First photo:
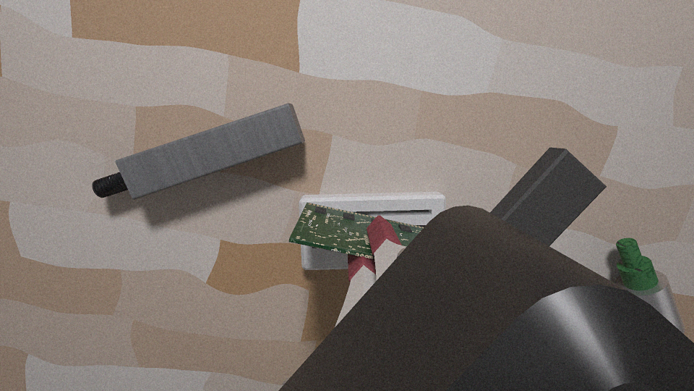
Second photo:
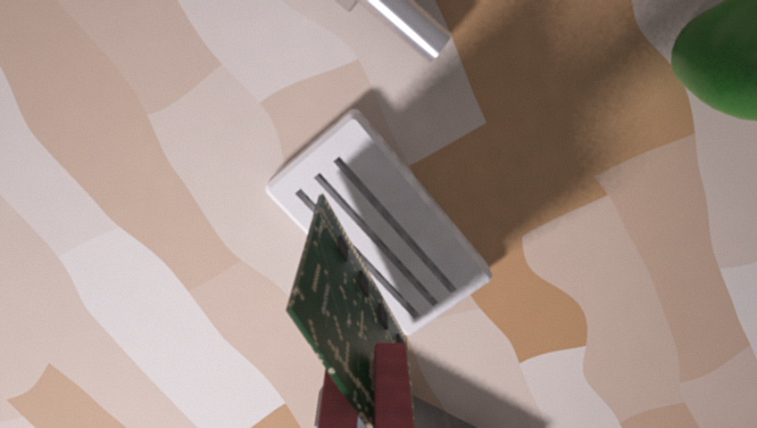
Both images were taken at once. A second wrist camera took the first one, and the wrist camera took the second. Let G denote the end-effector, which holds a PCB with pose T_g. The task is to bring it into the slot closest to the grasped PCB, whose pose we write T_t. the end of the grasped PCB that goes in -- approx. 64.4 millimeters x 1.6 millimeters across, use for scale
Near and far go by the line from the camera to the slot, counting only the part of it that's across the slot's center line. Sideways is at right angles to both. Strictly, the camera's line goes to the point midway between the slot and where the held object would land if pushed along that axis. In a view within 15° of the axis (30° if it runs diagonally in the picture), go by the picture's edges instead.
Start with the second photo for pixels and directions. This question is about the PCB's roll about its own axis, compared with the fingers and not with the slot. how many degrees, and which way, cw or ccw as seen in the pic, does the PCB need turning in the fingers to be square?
27° cw

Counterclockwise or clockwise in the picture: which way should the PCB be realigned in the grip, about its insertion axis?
clockwise

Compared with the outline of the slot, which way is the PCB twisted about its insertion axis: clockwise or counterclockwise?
It's twisted clockwise.

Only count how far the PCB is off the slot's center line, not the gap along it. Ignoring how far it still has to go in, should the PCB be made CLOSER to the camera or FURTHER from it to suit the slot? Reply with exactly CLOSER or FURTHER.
CLOSER

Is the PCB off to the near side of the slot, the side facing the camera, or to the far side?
far

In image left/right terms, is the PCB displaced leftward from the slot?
No

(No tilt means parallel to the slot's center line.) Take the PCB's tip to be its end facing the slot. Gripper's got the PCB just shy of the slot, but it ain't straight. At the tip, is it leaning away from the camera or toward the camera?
Toward
